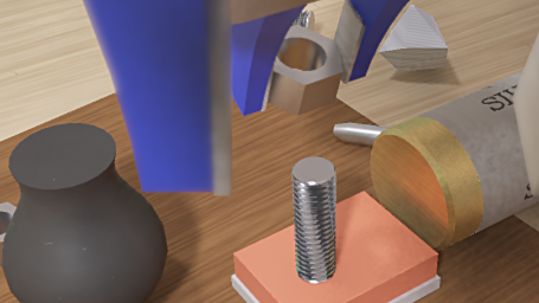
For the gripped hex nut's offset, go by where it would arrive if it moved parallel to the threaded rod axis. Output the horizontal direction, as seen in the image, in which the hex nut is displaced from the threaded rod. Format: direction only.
left

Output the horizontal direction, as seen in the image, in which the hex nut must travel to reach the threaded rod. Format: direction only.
right

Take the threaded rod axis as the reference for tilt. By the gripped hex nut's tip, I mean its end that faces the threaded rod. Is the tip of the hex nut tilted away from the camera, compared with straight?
Yes

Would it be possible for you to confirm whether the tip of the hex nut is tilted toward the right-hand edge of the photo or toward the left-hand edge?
It is tilted toward the left-hand edge.

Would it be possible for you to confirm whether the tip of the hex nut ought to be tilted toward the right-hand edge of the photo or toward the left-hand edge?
It ought to be tilted toward the right-hand edge.
